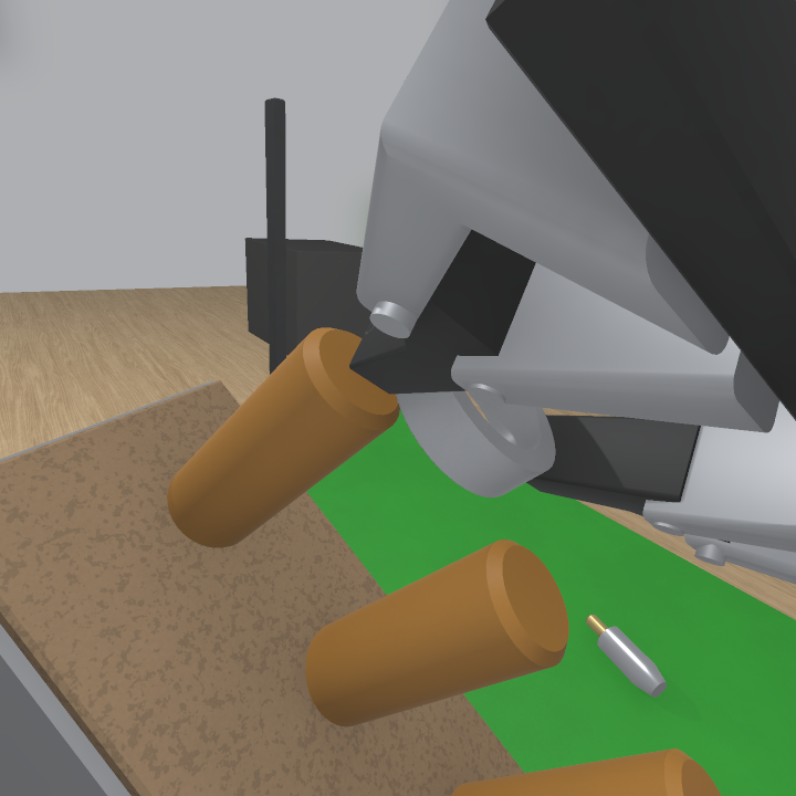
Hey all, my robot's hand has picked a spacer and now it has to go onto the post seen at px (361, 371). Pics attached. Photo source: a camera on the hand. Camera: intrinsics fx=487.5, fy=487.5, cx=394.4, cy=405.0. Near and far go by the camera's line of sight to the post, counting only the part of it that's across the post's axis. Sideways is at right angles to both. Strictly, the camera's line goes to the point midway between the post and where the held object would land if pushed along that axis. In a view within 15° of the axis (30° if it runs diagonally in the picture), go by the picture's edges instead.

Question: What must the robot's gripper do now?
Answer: Shift the spacer 19 mm toward the top of the picture and 11 mm toward the viewer. Then slide it straight on.
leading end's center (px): (456, 419)
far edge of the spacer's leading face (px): (479, 393)
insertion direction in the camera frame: [-0.67, 0.53, 0.52]
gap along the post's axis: 4 mm
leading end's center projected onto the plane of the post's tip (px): (443, 428)
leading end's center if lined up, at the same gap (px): (373, 359)
